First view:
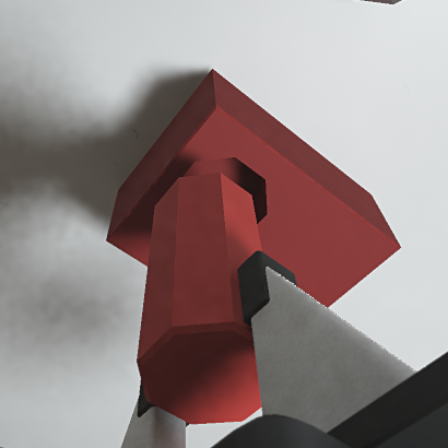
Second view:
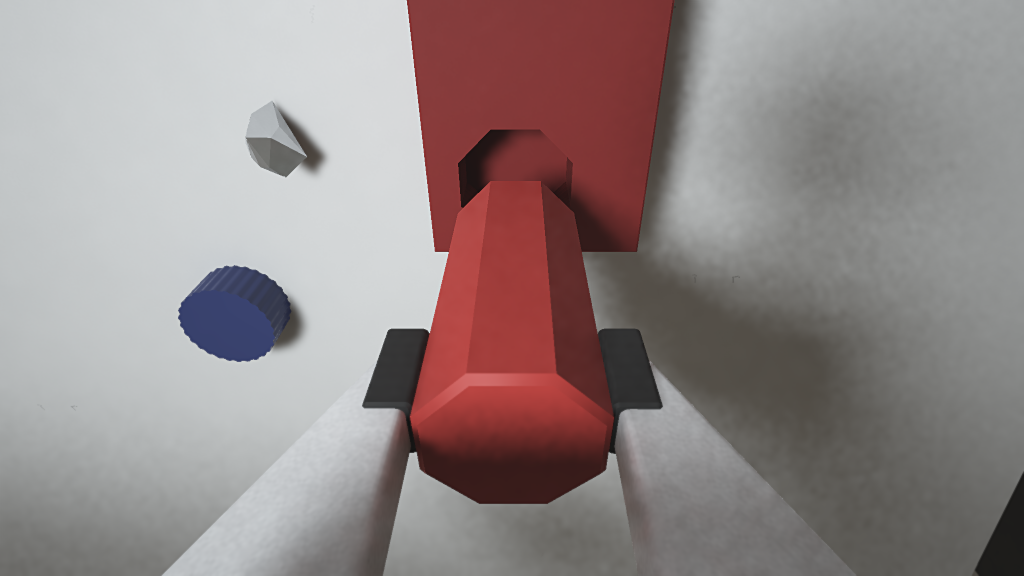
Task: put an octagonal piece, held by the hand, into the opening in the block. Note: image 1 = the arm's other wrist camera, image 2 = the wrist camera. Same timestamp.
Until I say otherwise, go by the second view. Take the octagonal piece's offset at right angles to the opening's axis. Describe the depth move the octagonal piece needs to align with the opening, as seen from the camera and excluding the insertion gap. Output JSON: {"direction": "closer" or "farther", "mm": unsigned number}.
{"direction": "closer", "mm": 6.7}

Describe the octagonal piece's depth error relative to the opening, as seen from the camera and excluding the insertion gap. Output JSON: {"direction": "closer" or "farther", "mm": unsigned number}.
{"direction": "farther", "mm": 6.7}

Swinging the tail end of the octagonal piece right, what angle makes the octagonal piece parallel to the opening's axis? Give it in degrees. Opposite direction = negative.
0
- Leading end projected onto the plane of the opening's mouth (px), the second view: (516,206)
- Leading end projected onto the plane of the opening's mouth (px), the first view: (204,192)
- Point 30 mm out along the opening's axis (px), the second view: (514,234)
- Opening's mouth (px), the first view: (219,202)
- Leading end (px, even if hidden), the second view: (516,232)
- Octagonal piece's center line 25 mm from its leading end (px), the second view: (515,283)
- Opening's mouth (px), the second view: (515,185)
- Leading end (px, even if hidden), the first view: (204,216)
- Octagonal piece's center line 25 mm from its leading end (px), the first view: (206,259)
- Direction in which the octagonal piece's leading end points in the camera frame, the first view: [0.05, -0.58, 0.82]
